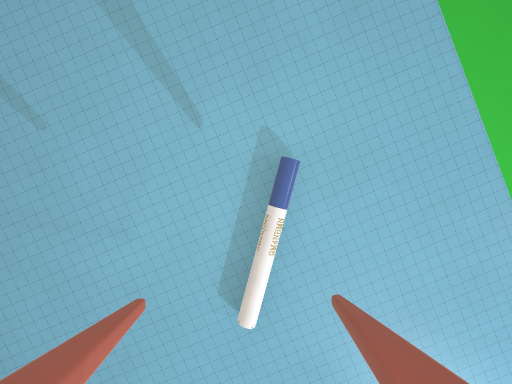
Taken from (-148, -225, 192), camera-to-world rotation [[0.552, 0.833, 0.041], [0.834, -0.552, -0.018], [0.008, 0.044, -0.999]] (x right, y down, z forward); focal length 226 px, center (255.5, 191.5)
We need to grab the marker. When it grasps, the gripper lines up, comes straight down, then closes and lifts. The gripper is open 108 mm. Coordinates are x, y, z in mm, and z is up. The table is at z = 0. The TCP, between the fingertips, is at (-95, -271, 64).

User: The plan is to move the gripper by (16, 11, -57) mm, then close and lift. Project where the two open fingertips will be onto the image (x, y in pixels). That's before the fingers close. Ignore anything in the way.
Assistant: (200, 275) and (330, 273)

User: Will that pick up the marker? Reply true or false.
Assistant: true
